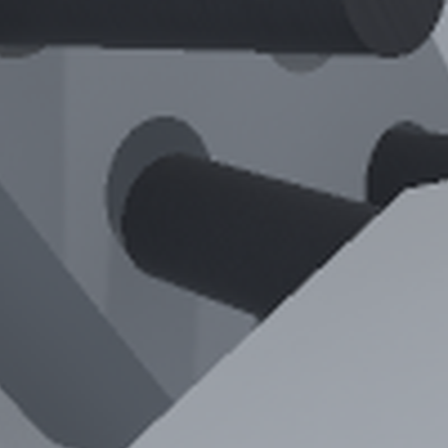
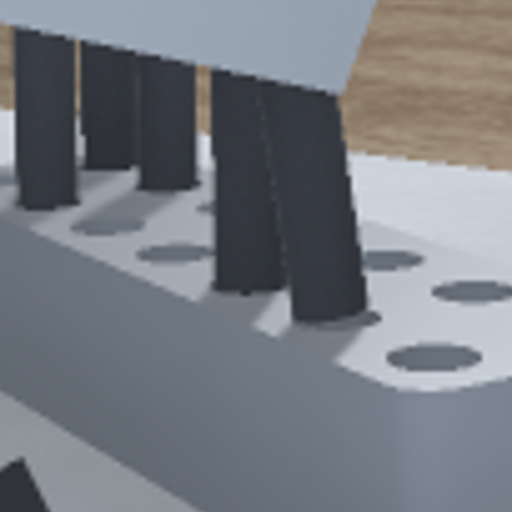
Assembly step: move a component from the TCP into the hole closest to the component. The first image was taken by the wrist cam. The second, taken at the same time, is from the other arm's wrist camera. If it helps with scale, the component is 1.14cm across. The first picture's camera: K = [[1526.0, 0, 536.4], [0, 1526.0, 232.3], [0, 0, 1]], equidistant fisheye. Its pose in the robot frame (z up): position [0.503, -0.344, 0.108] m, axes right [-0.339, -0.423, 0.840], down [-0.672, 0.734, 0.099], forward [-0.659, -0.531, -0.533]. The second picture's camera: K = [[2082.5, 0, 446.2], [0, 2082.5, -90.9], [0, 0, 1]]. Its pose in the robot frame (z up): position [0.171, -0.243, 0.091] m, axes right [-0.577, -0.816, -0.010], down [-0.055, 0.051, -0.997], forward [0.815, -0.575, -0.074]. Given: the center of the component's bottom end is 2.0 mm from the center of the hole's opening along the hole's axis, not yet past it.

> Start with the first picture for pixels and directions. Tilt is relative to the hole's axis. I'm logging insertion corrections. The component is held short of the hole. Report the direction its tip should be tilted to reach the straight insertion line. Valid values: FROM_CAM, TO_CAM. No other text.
TO_CAM

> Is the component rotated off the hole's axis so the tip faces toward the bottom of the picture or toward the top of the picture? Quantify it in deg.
7 degrees up

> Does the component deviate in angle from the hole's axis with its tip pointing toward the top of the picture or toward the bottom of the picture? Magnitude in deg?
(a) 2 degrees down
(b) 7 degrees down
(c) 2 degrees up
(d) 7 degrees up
d

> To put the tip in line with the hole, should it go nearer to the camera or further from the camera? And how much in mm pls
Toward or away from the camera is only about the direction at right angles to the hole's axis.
0.1 mm further

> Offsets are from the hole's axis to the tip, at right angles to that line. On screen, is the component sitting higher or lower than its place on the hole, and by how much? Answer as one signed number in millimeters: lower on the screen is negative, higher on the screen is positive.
-2.1 mm

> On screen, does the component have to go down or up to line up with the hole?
Up

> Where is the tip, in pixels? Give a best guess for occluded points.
(173, 216)

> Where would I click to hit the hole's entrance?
(161, 191)

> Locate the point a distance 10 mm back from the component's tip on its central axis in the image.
(244, 239)

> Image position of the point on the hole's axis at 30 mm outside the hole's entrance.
(428, 222)

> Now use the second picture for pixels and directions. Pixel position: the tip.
(330, 308)

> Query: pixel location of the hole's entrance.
(336, 318)

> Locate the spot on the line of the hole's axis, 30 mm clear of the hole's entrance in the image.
(333, 118)

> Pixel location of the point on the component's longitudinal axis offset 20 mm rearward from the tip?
(310, 178)

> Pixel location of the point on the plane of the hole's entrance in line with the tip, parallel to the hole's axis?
(330, 322)

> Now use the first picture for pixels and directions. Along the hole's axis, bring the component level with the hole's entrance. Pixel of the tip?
(157, 214)
